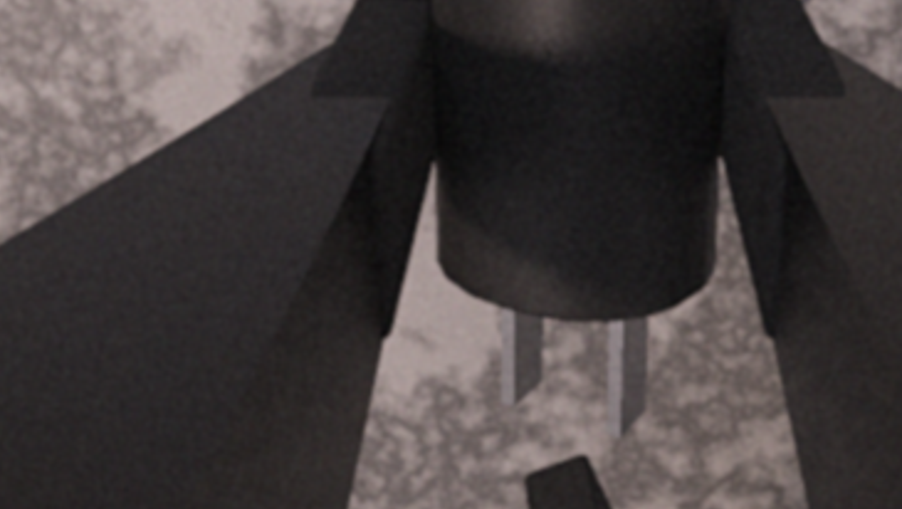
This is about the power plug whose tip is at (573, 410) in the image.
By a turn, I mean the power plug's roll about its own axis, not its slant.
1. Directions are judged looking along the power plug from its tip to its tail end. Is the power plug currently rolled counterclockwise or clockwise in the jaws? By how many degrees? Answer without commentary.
Counterclockwise, 28 degrees

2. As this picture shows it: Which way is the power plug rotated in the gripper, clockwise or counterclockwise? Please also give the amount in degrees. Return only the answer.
Clockwise, 28 degrees
